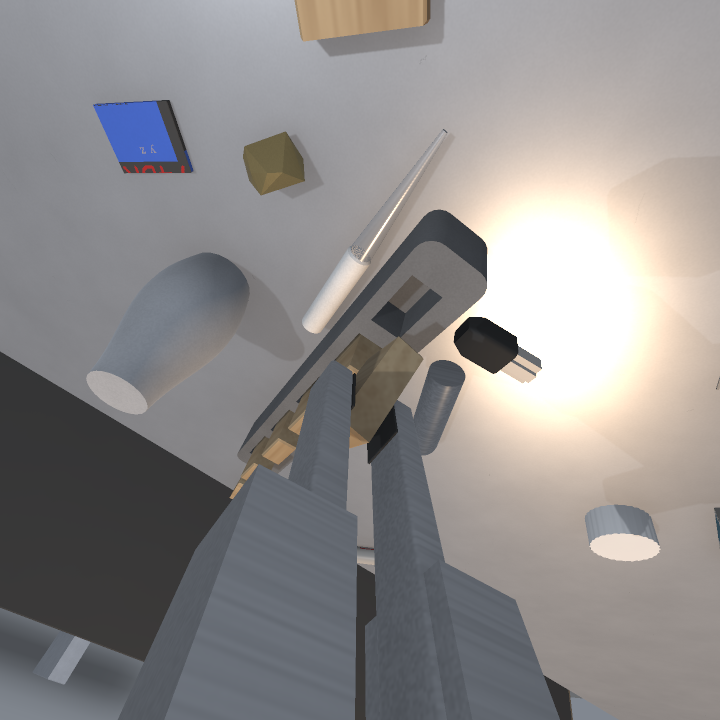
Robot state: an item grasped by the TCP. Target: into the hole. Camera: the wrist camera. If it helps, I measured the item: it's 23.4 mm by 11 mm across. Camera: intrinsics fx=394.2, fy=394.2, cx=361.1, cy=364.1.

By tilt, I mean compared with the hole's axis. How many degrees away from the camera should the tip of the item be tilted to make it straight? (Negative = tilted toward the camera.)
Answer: 12.2°
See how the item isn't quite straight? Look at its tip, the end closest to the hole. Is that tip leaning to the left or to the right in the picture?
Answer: Right
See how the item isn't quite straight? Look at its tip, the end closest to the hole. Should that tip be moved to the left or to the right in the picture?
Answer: Left
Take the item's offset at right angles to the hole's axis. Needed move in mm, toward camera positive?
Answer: 4.7 mm
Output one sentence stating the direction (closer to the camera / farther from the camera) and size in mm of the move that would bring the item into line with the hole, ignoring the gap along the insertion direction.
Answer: Move it 4.7 mm closer to the camera.
